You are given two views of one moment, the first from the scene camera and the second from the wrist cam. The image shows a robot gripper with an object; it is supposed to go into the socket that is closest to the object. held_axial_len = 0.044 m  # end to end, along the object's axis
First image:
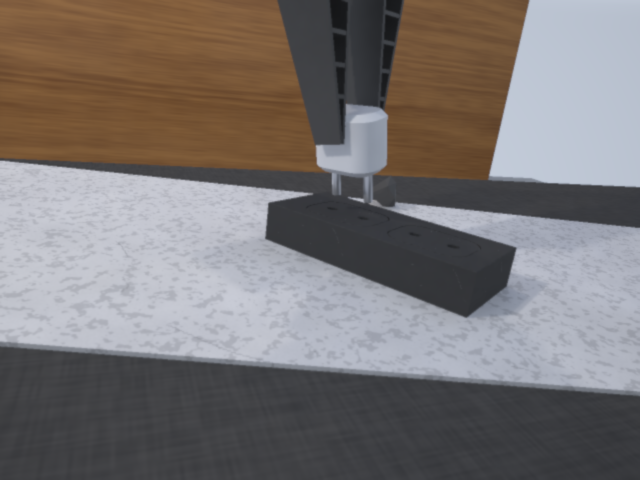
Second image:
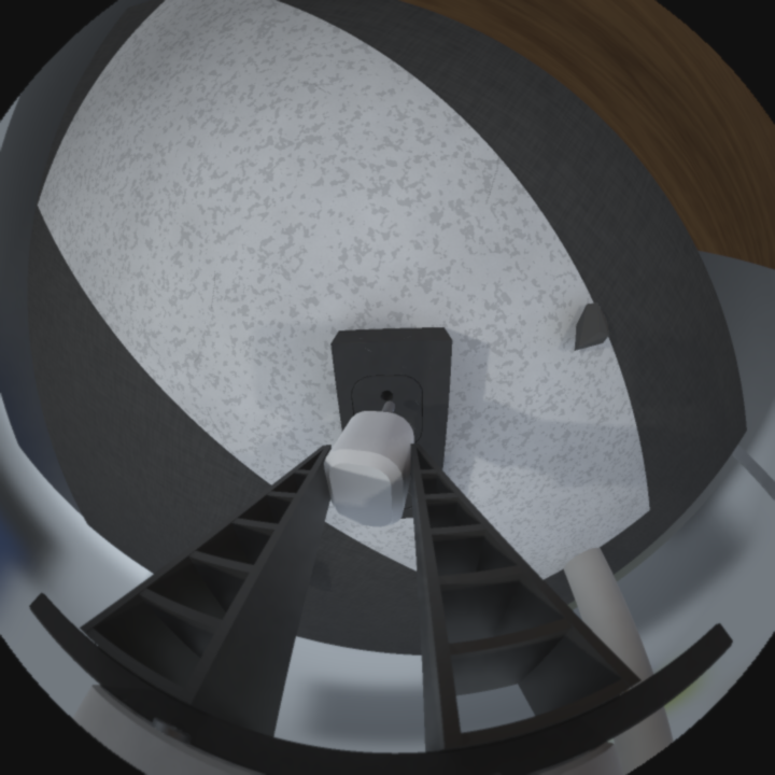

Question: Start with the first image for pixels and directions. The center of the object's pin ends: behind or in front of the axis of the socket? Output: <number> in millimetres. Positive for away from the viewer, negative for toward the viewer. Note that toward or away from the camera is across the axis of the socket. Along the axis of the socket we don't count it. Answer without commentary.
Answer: 1
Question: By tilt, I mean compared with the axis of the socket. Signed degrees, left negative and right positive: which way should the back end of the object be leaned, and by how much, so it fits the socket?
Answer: +8.6°
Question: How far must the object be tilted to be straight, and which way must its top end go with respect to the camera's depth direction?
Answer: 8.0 degrees, top end away from the camera
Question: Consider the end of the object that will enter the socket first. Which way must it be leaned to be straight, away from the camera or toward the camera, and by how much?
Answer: Toward the camera, 8.0°
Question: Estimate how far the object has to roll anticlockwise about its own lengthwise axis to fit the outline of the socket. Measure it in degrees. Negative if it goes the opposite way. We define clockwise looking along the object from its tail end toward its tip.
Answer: -0.1
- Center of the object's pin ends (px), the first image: (352, 198)
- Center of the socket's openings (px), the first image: (347, 213)
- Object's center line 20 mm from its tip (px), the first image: (351, 159)
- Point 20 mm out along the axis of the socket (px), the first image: (353, 174)
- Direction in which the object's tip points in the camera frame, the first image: [0.05, 0.90, 0.44]
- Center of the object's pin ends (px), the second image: (390, 424)
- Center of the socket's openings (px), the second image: (387, 414)
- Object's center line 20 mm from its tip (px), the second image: (379, 452)
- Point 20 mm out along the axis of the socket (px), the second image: (387, 441)
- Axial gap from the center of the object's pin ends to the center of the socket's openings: 8 mm
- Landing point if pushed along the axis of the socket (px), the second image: (391, 415)
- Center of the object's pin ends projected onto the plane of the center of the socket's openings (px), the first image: (350, 213)
